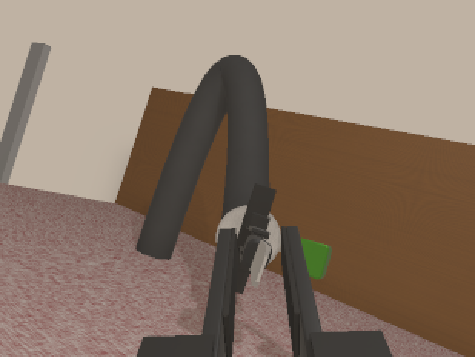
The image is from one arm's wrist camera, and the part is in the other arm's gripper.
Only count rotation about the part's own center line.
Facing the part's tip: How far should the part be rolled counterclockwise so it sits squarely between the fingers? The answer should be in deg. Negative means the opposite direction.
+2.2
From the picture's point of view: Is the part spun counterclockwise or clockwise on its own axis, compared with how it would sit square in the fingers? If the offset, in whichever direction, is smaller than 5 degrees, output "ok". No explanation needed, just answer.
ok
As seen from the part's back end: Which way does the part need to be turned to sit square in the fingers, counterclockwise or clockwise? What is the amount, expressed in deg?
Clockwise, 2.2 degrees
